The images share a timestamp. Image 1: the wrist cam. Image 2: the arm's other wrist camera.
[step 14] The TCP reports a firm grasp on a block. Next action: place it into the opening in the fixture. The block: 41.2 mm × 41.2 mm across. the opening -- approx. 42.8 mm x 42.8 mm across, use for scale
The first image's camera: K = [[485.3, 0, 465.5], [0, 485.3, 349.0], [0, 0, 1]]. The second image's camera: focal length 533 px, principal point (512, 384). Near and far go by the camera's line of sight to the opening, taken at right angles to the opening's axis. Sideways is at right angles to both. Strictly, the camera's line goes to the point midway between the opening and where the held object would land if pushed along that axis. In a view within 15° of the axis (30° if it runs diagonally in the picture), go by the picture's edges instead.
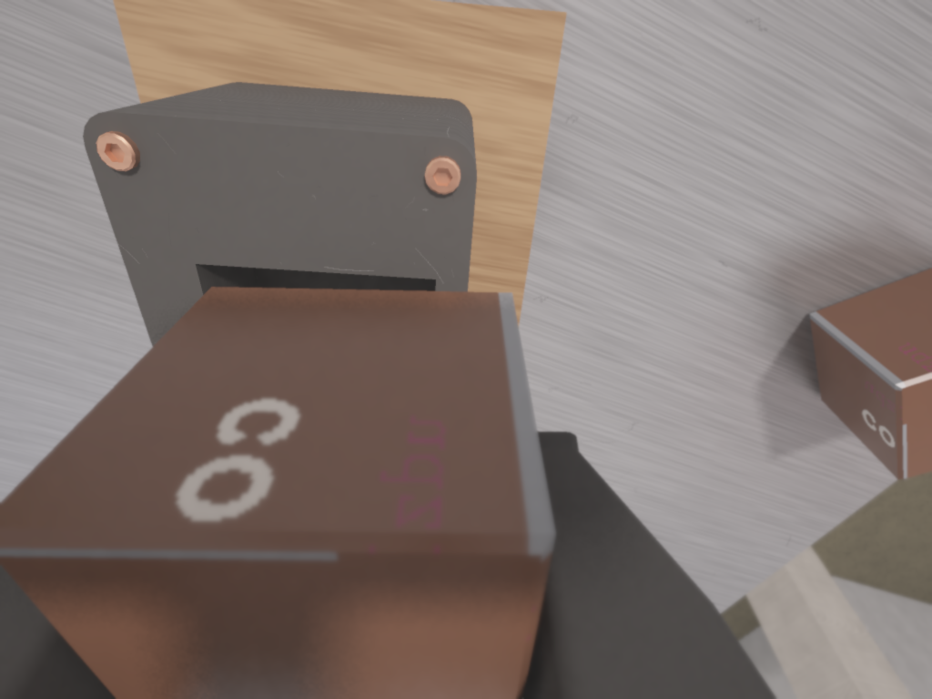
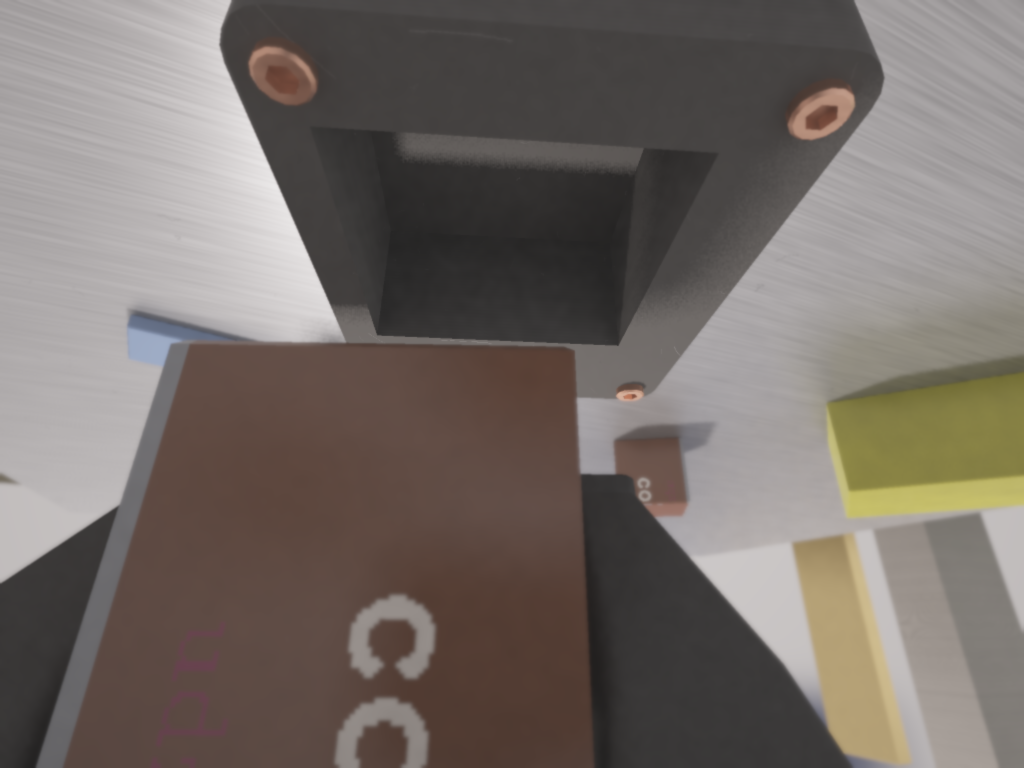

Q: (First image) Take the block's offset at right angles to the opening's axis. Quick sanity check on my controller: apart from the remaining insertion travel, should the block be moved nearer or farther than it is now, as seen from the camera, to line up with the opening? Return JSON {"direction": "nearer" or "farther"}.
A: {"direction": "farther"}

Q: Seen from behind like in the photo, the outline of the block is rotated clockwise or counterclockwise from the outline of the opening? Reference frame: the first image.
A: counterclockwise

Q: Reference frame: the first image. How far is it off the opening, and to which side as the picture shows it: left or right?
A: 10.0 mm to the right

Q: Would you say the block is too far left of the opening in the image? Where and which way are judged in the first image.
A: No
